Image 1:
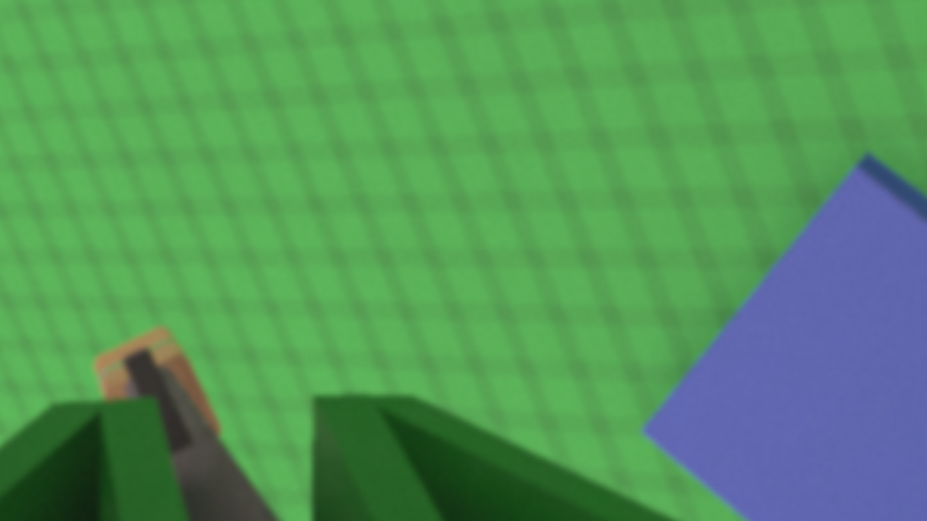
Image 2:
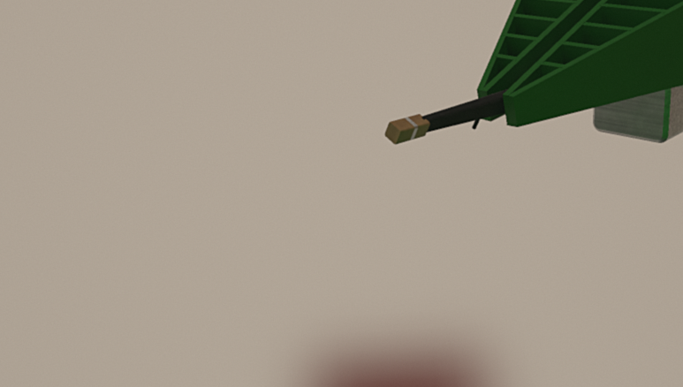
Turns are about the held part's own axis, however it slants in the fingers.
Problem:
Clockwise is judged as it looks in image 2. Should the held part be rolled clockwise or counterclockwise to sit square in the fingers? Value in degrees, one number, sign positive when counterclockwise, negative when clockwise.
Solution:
25
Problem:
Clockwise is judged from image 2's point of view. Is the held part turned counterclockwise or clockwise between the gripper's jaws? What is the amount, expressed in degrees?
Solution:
25° clockwise
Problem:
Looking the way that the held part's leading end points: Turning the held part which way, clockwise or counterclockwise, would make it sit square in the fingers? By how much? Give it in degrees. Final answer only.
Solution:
25° clockwise
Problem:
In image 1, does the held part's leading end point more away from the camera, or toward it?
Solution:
Away
